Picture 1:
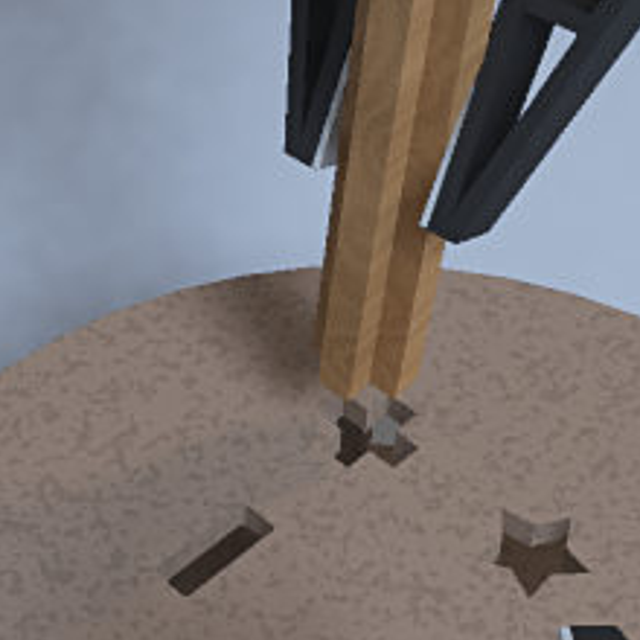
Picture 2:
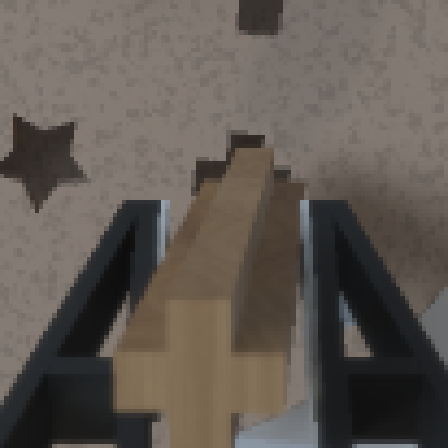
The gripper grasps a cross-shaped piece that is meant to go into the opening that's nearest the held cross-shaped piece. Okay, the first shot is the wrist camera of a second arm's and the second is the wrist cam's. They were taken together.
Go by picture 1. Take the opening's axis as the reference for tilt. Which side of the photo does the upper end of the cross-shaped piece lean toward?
The right.
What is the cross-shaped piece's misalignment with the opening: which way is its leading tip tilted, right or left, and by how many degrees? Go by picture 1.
Left, 3 degrees
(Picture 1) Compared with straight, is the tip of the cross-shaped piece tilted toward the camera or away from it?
The tip is tilted 3° away from the camera.
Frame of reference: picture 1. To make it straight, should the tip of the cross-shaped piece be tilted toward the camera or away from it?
The tip should be tilted 3° toward the camera.
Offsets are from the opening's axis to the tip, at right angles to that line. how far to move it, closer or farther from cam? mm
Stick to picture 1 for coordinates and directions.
closer, 1 mm
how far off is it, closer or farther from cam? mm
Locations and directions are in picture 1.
farther, 1 mm
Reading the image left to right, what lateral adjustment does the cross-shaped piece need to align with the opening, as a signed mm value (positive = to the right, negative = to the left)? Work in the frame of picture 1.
+1 mm
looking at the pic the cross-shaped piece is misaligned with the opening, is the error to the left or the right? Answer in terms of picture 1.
to the left
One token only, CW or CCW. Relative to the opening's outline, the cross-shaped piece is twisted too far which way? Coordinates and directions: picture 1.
CCW
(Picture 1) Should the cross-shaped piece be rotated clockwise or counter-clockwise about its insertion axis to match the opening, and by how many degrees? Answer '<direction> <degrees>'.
clockwise 6
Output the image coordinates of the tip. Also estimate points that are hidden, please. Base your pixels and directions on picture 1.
x=364, y=361
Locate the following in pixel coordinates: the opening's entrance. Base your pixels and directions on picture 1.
x=368, y=430
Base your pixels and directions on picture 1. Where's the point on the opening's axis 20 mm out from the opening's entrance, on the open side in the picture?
x=379, y=315
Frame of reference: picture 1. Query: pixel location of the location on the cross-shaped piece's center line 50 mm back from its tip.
x=420, y=29
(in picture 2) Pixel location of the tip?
x=255, y=199
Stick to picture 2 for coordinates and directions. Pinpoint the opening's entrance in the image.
x=242, y=181
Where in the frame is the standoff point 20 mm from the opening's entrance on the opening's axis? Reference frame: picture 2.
x=243, y=212
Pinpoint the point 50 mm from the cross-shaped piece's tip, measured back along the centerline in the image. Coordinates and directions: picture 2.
x=224, y=300
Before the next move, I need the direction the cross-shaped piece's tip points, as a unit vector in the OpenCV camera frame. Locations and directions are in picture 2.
[0.07, -0.14, 0.99]
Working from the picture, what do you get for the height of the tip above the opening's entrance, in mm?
11 mm
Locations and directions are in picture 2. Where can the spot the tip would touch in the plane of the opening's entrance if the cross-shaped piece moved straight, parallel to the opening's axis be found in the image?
x=254, y=182
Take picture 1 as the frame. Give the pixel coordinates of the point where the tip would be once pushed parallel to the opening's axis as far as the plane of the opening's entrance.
x=359, y=423
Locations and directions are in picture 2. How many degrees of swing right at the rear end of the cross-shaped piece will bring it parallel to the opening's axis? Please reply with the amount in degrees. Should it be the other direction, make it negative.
4
